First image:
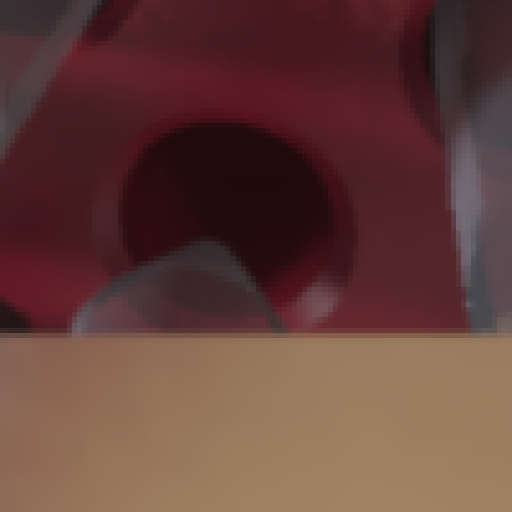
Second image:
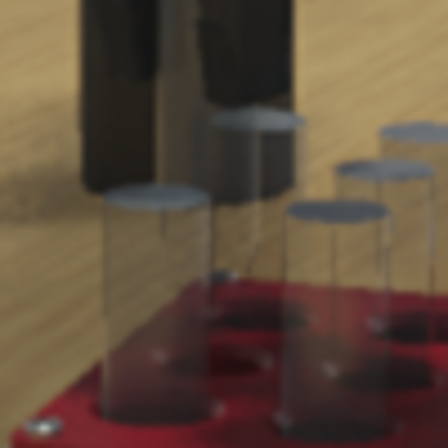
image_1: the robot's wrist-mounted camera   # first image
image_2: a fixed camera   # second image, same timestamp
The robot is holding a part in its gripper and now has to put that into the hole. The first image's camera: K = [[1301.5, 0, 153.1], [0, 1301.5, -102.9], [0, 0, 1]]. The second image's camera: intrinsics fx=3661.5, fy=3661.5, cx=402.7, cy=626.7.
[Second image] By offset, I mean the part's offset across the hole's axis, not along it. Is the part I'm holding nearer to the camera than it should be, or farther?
It's farther than it should be.
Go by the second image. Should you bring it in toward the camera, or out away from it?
In toward the camera
